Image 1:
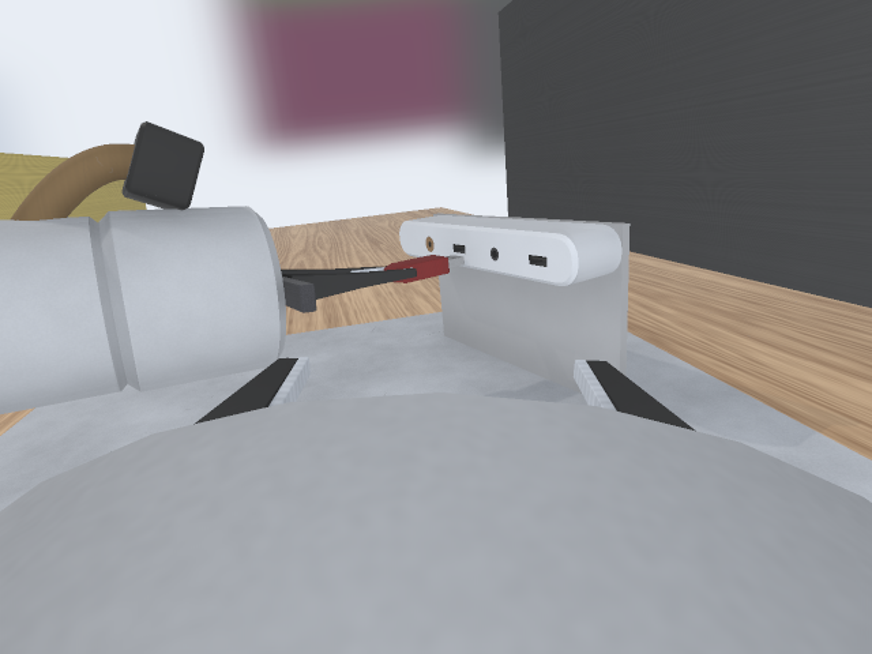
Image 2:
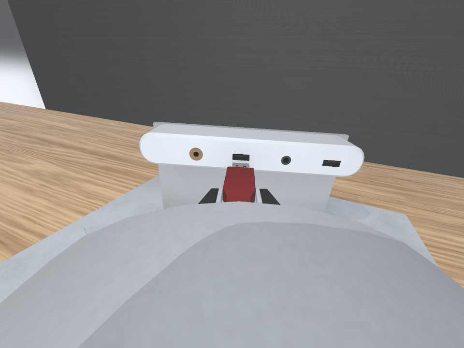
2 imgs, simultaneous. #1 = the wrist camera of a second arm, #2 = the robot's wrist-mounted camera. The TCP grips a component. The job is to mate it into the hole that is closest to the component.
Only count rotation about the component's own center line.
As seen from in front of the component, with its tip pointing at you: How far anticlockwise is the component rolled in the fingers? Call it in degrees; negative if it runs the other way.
3
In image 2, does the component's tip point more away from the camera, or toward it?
Away
